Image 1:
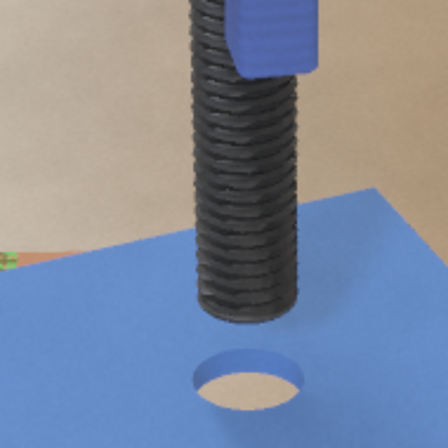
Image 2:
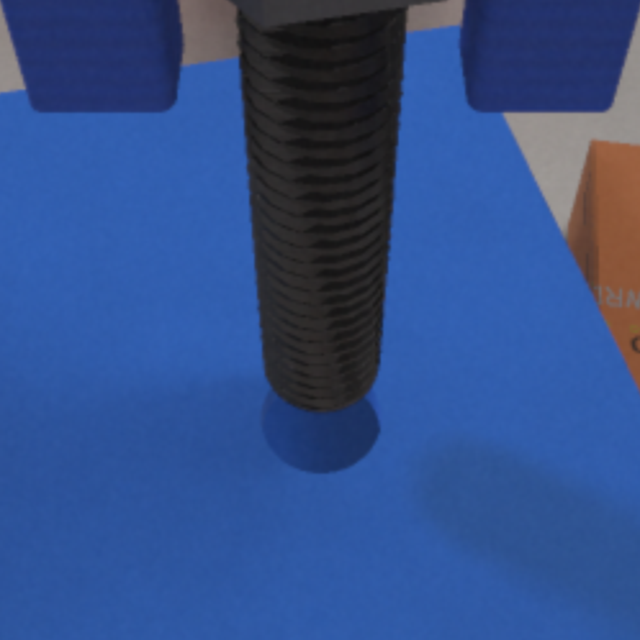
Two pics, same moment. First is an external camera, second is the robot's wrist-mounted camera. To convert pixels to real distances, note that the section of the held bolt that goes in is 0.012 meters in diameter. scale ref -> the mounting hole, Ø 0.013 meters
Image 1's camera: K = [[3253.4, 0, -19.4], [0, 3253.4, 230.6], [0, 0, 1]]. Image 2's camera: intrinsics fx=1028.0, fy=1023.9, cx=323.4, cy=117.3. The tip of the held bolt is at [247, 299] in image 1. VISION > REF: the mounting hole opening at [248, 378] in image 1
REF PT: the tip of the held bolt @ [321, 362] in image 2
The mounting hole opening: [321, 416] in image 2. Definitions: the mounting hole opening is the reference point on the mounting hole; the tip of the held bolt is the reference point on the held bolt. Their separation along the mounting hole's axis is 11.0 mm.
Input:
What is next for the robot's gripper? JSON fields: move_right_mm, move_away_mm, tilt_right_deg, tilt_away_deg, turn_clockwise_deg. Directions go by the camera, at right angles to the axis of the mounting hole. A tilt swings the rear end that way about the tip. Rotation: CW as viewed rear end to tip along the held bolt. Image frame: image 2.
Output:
{"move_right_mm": -0.1, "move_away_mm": 0.1, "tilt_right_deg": 0, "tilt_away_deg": 0, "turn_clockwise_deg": 0}
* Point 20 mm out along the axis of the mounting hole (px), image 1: [245, 232]
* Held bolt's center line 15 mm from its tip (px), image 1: [245, 186]
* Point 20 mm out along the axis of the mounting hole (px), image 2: [320, 310]
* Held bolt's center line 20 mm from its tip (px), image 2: [321, 239]
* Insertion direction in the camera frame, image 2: [0.00, 0.70, 0.71]
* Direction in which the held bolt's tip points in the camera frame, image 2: [0.00, 0.70, 0.71]
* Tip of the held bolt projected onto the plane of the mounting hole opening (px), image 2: [321, 416]
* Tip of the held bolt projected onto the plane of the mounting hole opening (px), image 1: [248, 378]
